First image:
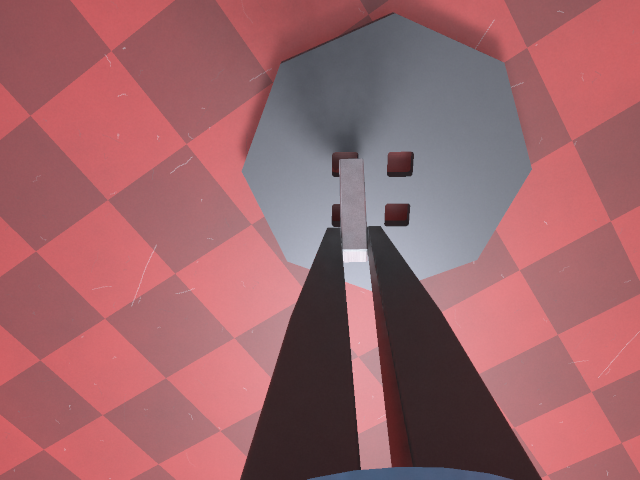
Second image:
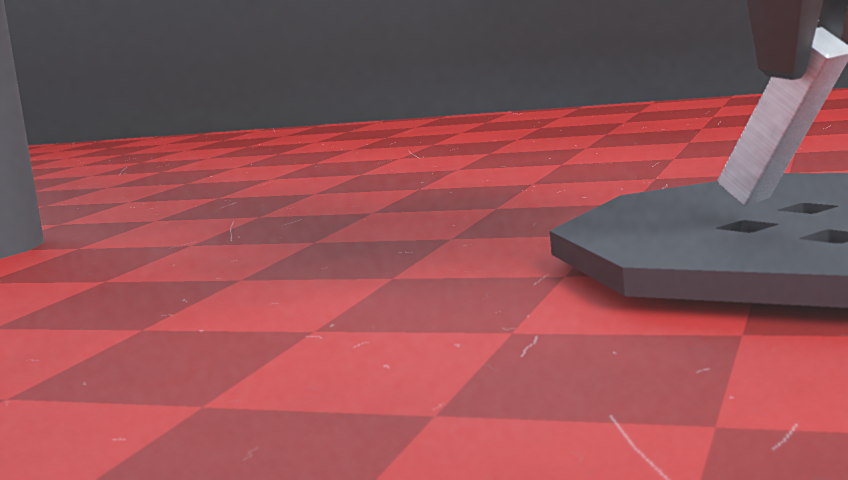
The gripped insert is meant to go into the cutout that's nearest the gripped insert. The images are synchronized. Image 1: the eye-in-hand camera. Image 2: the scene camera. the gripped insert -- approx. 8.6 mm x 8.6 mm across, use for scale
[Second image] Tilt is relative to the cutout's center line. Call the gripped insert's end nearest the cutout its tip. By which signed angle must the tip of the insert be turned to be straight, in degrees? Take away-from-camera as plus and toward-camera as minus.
-24°
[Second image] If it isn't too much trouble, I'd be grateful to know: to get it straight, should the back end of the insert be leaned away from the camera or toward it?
Away
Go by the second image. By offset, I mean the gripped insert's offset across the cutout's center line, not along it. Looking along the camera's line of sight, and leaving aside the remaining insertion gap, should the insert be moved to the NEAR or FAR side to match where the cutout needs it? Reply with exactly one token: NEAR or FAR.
NEAR
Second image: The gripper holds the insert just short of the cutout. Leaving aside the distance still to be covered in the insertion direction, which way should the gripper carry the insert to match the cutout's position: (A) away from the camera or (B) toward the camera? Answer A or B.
B
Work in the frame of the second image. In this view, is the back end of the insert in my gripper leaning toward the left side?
No
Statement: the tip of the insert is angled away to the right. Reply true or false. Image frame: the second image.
false
